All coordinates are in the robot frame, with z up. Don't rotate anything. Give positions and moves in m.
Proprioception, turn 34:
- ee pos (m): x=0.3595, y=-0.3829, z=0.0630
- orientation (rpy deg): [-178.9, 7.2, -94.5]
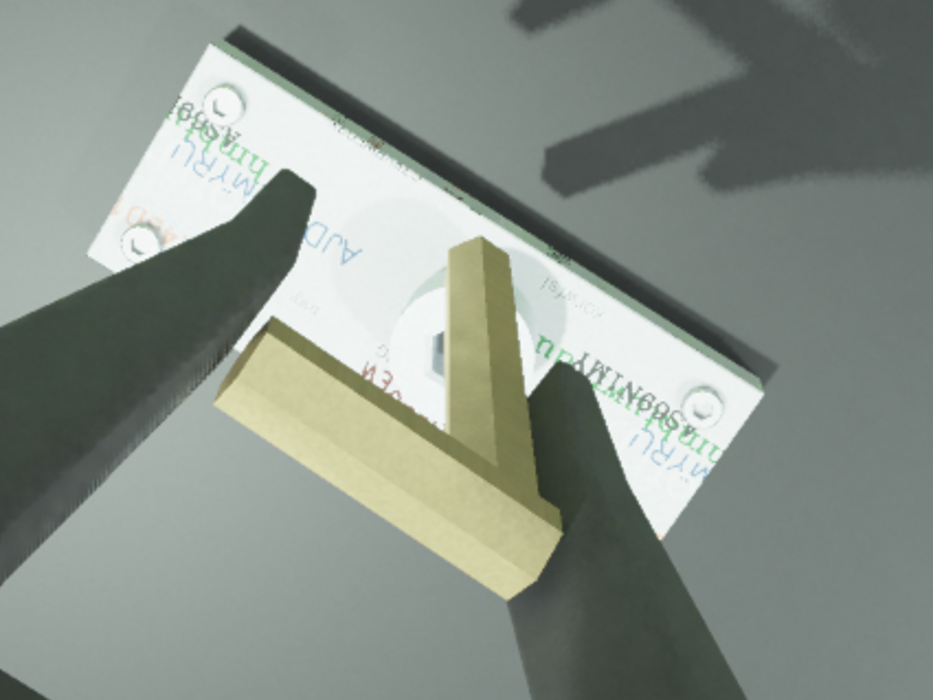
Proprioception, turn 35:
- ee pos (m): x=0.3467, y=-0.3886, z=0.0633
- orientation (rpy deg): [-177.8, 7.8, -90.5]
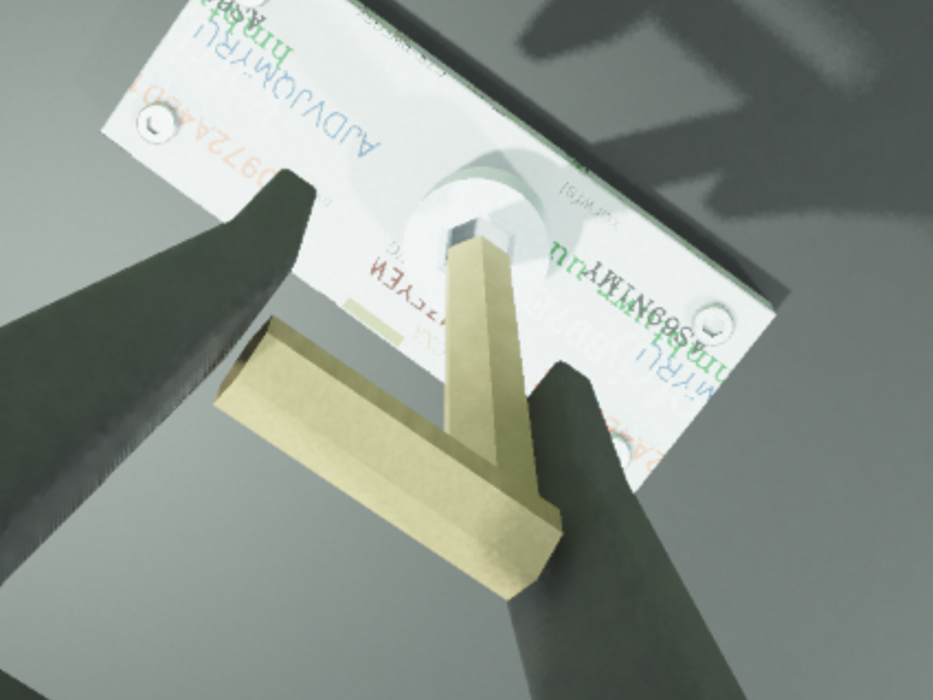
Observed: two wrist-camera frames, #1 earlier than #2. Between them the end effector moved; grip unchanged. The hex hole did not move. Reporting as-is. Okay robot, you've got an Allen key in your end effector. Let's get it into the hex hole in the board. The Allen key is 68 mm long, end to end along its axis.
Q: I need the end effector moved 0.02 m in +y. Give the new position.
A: x=0.3467, y=-0.3686, z=0.0633
